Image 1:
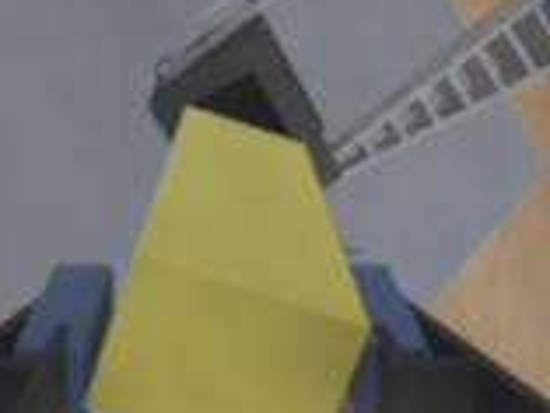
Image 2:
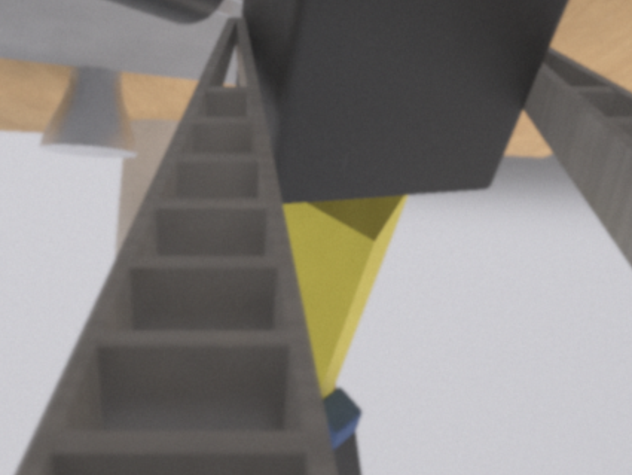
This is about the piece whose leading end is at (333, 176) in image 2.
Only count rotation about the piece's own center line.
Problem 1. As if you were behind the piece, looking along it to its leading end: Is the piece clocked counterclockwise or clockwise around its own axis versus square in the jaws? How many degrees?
clockwise, 18°

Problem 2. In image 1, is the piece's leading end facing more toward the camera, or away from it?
away

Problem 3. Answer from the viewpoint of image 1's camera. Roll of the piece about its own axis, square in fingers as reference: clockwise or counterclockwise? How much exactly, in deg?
clockwise, 18°

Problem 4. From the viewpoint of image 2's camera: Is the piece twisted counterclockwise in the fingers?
yes

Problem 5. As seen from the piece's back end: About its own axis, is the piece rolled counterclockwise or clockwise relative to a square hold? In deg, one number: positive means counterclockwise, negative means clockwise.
-18
